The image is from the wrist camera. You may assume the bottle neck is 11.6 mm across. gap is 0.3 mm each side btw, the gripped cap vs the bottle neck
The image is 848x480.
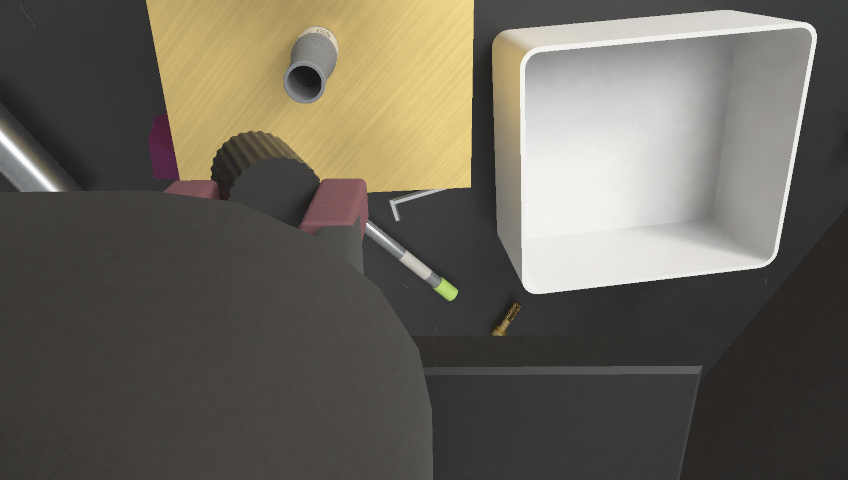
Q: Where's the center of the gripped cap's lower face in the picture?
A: (255, 172)
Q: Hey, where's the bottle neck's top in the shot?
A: (304, 83)
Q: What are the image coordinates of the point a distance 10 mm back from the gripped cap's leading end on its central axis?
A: (265, 187)
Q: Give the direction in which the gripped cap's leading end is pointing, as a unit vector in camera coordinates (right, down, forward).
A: [-0.43, -0.37, 0.82]
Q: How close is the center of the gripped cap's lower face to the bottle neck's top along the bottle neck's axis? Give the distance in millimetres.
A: Can't tell exactly when looking along the axis: about 45 to 65 mm. A side view would settle it.
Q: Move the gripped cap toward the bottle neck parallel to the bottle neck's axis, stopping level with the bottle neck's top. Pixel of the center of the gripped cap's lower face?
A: (281, 113)
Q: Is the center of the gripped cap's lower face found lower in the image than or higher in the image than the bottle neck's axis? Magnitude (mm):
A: 8.2 mm lower
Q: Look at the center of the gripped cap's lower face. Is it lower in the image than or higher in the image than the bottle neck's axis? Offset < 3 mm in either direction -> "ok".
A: lower
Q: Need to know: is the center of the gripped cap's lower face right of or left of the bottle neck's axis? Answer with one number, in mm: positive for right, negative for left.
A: -7.1
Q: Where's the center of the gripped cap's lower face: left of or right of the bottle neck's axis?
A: left
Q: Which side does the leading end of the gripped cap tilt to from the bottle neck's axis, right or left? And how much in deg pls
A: 20 deg left
